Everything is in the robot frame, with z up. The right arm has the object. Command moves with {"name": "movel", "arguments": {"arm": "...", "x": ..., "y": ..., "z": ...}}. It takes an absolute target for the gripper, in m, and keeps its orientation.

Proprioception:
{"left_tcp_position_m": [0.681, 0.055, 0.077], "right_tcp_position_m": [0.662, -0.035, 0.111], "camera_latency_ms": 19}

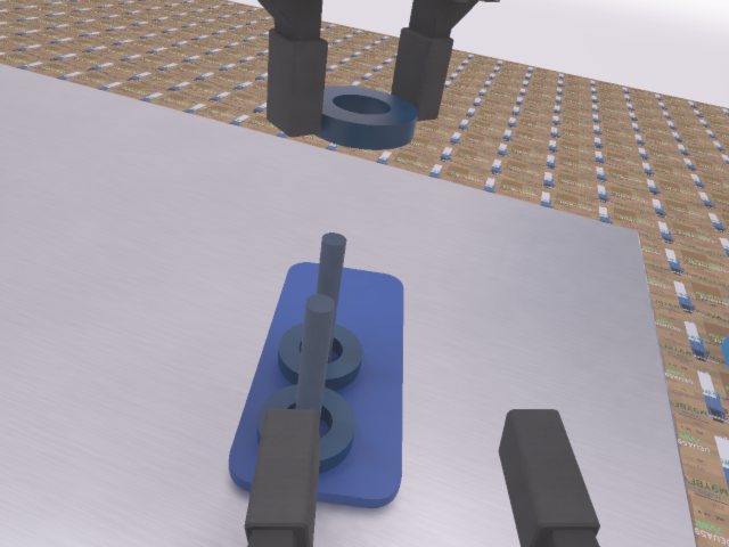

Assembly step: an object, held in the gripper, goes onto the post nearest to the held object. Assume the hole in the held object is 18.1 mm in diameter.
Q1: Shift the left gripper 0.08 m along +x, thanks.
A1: {"name": "movel", "arguments": {"arm": "left", "x": 0.761, "y": 0.055, "z": 0.077}}
